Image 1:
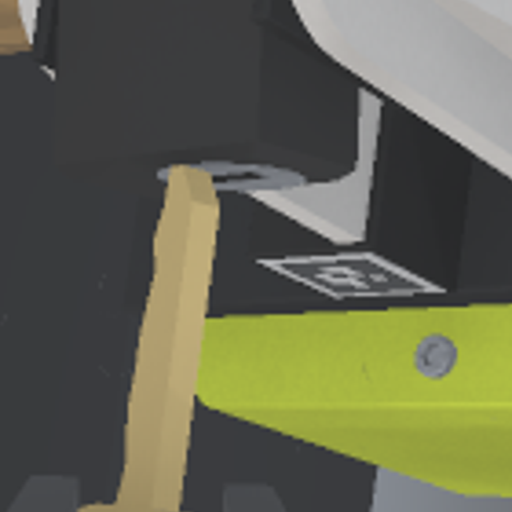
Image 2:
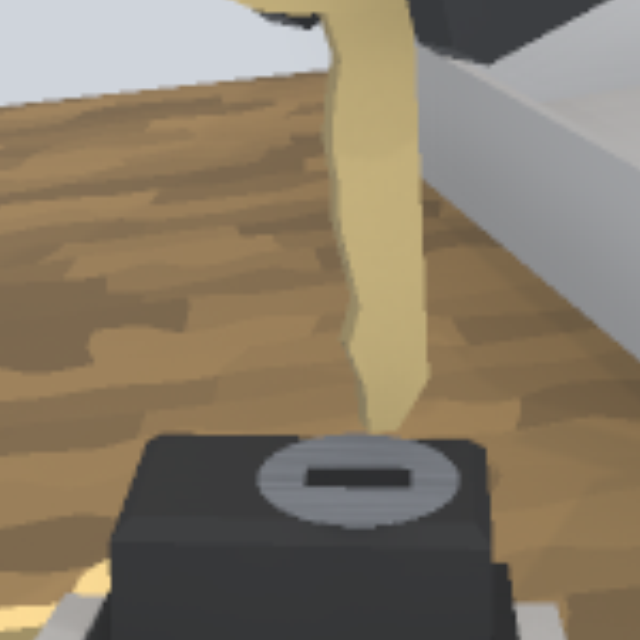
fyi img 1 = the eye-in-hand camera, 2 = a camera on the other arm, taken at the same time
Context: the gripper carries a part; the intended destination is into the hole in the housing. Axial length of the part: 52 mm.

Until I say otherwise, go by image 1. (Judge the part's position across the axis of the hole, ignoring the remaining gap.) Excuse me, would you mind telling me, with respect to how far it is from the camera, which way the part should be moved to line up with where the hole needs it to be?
Farther from the camera
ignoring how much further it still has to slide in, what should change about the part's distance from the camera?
make it farther
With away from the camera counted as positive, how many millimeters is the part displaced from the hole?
-5.5 mm
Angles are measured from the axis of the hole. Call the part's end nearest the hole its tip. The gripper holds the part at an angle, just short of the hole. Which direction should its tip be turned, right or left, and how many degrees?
Left, 5 degrees
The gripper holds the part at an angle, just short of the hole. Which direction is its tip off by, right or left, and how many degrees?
Right, 5 degrees
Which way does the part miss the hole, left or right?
left
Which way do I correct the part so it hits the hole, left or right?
right
